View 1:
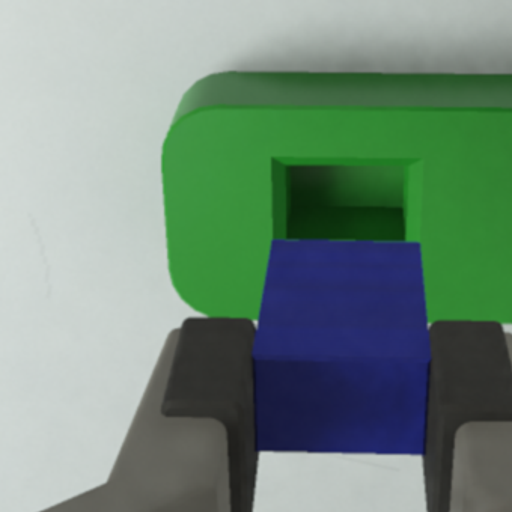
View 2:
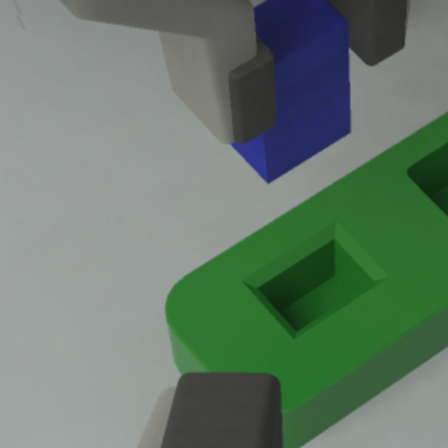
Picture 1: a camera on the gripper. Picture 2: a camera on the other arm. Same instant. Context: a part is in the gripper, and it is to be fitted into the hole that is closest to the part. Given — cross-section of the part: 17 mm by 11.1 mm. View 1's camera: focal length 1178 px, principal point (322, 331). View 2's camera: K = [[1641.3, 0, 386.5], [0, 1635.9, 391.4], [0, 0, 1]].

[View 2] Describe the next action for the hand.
Shift the part 3.4 mm right and 4.9 mm toward the camera. Then guide it straight in.
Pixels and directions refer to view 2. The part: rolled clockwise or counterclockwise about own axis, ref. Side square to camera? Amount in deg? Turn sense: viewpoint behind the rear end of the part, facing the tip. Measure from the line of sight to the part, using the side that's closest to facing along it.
33° counterclockwise
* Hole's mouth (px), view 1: (346, 208)
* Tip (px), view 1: (345, 283)
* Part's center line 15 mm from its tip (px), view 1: (342, 346)
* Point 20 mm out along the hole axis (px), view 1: (345, 271)
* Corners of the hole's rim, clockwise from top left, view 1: (284, 169), (409, 171), (406, 246), (285, 245)
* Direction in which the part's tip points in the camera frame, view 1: [0.03, -0.48, 0.88]
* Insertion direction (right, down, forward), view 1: [0.03, -0.50, 0.87]
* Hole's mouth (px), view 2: (315, 278)
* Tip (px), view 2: (289, 138)
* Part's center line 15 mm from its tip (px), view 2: (284, 78)
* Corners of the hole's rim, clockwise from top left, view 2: (256, 282), (334, 232), (374, 275), (296, 326)
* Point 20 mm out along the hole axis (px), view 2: (313, 214)
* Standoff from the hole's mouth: 34.8 mm
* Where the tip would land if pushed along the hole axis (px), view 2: (295, 257)
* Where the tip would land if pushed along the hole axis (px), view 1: (347, 170)
